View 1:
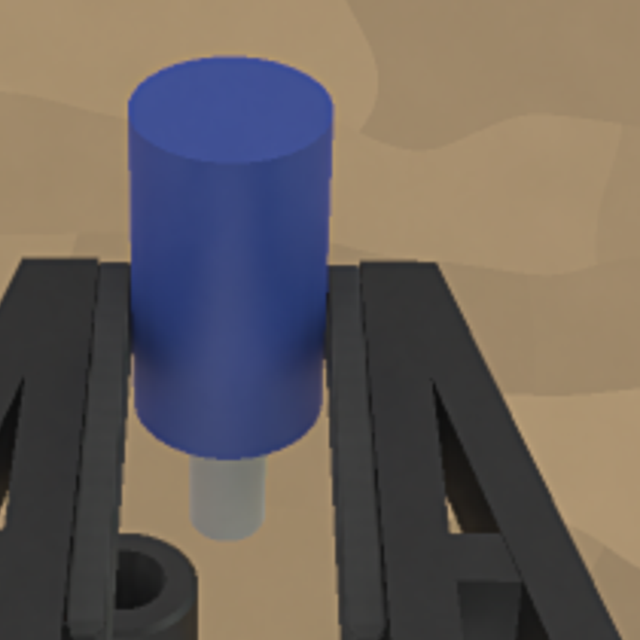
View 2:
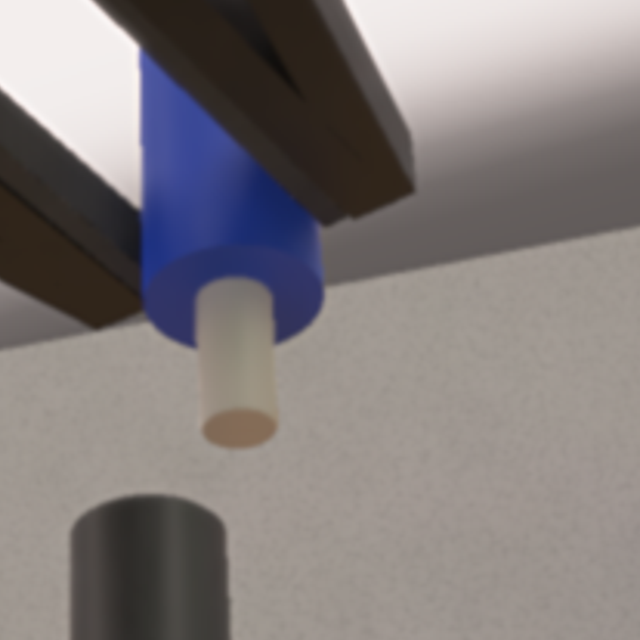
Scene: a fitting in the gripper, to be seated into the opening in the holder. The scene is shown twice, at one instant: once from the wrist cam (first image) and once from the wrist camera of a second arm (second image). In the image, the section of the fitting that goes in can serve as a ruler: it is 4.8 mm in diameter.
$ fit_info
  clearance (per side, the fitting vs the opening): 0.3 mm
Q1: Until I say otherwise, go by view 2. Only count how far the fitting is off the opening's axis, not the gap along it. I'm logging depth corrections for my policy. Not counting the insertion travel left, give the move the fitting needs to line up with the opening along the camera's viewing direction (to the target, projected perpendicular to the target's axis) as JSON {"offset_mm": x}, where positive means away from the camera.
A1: {"offset_mm": 3.2}
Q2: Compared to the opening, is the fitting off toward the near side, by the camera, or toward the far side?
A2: Toward the near side, 3.2 mm.
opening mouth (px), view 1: (123, 579)
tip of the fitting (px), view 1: (226, 516)
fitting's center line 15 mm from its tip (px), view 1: (228, 325)
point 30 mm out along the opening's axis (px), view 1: (112, 187)
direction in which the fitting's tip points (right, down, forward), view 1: [-0.01, 0.84, 0.55]
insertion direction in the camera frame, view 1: [-0.01, 0.84, 0.55]
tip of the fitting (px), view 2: (239, 429)
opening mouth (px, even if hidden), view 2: (148, 531)
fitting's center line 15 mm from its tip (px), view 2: (230, 230)
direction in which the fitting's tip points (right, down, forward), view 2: [0.02, 0.89, -0.45]
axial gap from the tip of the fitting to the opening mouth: 5.0 mm
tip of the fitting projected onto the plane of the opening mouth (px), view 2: (242, 500)
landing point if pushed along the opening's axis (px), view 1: (226, 576)
